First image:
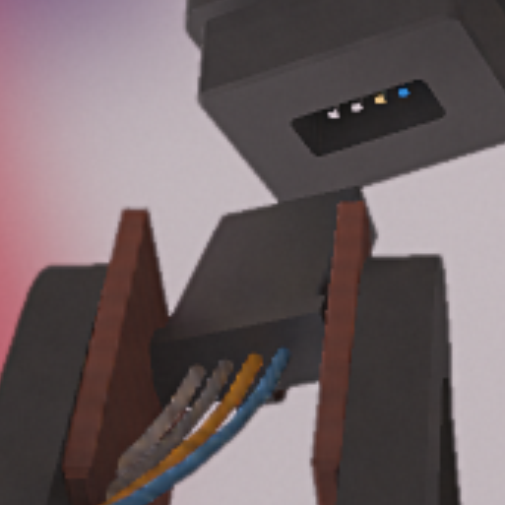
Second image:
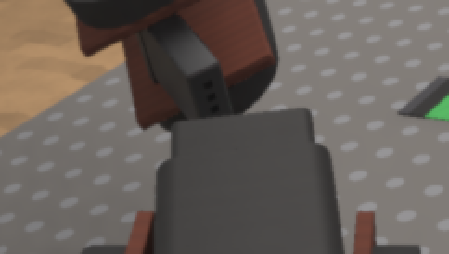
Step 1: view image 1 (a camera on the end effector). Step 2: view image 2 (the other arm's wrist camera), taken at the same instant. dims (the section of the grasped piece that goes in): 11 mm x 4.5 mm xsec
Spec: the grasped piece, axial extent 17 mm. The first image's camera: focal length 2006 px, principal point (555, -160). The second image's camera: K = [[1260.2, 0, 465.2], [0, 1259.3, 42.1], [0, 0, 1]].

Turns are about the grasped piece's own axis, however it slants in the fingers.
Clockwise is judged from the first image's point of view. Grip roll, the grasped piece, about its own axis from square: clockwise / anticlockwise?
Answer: Anticlockwise
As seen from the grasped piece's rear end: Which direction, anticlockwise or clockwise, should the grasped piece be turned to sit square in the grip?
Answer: Clockwise
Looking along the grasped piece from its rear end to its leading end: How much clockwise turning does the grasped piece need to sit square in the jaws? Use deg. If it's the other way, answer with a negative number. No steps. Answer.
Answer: 14
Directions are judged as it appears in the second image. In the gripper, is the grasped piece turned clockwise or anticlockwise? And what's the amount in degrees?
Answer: Clockwise, 14°
